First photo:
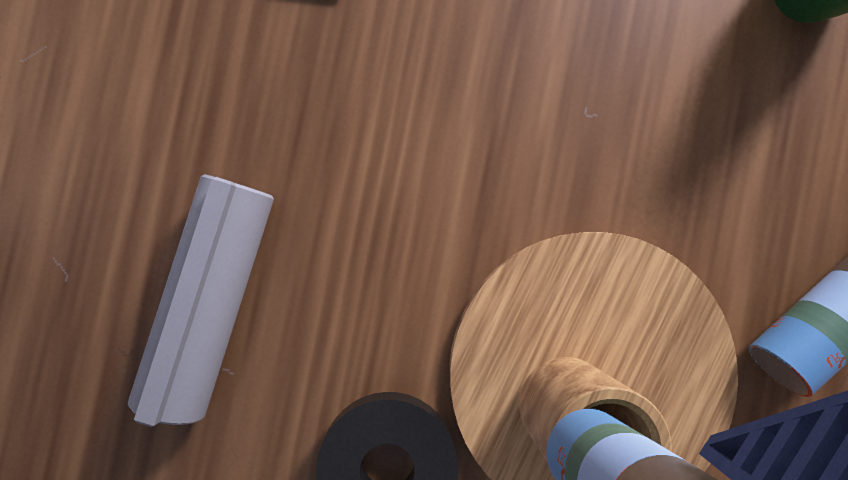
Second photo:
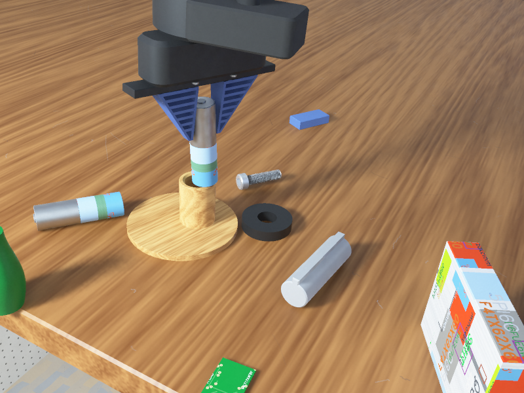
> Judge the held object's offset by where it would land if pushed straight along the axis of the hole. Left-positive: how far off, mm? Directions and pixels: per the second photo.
-6 mm
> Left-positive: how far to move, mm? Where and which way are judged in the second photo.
6 mm
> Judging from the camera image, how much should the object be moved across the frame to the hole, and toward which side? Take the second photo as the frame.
6 mm toward the left
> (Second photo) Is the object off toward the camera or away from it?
toward
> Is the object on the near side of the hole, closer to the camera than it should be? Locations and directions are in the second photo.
Yes
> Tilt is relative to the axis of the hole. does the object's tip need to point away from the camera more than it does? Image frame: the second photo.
no
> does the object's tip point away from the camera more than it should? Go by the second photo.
yes
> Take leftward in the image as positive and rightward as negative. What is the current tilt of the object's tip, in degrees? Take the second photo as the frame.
-3°
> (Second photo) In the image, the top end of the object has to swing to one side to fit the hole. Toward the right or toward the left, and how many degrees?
Toward the right, 3°
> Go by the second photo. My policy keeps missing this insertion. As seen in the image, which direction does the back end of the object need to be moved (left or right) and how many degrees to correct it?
Right, 3 degrees
